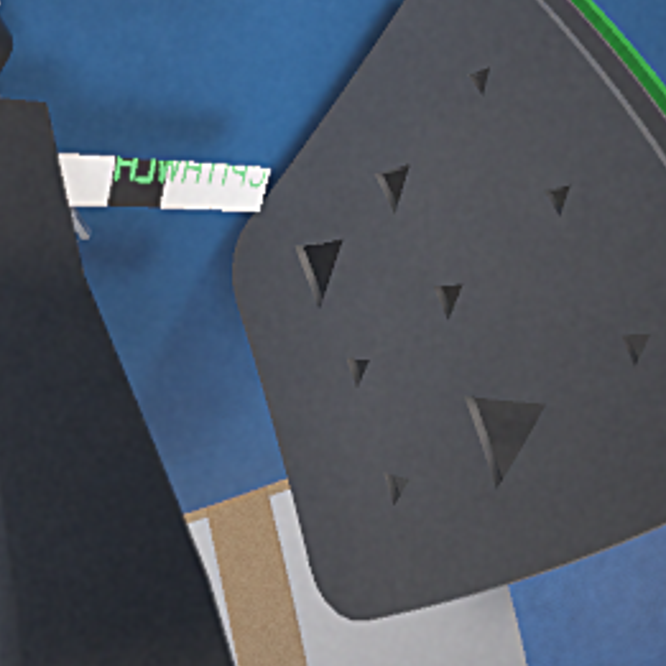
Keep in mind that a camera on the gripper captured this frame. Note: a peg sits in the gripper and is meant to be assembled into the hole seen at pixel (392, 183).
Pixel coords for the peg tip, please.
(257, 185)
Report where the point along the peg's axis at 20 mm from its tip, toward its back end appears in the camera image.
(159, 179)
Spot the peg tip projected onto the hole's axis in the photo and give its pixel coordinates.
(286, 173)
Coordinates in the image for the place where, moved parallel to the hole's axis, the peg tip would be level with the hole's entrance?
(361, 194)
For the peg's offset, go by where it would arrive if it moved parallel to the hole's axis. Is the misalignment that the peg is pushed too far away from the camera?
Yes
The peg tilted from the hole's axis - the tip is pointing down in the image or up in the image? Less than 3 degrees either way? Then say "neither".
neither
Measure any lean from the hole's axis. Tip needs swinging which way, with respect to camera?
Toward the camera.
